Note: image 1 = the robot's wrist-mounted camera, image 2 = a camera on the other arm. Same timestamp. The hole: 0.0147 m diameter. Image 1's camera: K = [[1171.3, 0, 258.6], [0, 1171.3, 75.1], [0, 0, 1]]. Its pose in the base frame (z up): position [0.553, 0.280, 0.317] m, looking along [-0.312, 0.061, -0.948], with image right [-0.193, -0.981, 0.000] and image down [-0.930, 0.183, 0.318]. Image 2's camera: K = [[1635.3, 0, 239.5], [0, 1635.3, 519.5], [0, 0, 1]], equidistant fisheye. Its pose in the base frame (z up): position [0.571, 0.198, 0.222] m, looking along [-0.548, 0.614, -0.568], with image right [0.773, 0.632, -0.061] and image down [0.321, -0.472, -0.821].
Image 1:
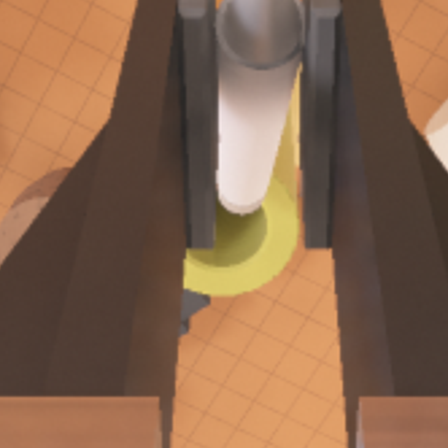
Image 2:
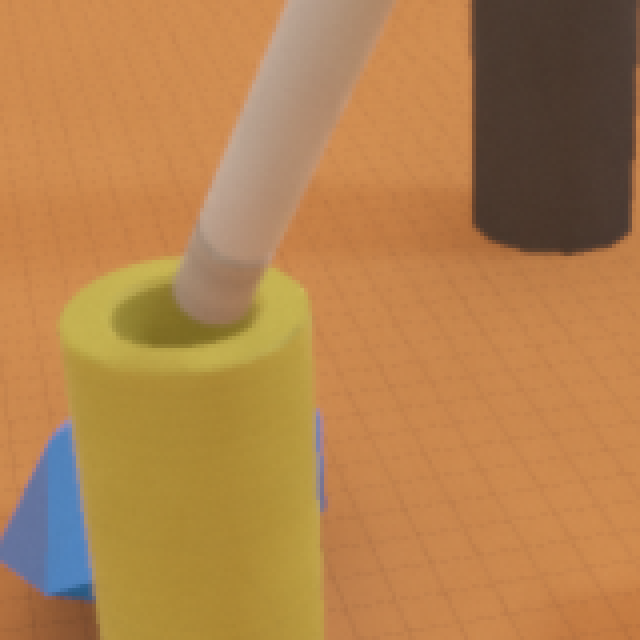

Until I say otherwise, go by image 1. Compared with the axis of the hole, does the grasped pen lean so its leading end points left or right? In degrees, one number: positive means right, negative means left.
0
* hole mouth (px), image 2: (183, 308)
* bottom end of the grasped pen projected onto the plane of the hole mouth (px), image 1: (242, 176)
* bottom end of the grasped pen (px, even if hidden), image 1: (241, 190)
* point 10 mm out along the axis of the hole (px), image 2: (175, 216)
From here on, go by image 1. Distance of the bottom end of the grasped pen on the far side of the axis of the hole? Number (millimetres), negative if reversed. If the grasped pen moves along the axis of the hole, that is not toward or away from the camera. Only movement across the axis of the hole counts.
-9
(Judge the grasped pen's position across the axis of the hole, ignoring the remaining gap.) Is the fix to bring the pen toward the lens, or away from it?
Away from the lens, 9 mm.
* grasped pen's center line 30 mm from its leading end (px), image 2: (306, 77)
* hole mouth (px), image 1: (221, 227)
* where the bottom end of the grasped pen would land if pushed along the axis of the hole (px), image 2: (213, 351)
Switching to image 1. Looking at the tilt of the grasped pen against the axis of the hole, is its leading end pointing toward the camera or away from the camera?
away
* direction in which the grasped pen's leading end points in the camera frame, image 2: [-0.27, 0.46, 0.85]
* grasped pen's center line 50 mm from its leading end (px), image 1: (249, 125)
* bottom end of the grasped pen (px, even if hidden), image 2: (209, 297)
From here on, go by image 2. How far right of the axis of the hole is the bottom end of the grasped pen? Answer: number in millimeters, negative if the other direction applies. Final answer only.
2
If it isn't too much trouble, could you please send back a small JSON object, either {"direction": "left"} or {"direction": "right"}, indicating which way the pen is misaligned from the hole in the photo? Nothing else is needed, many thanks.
{"direction": "right"}
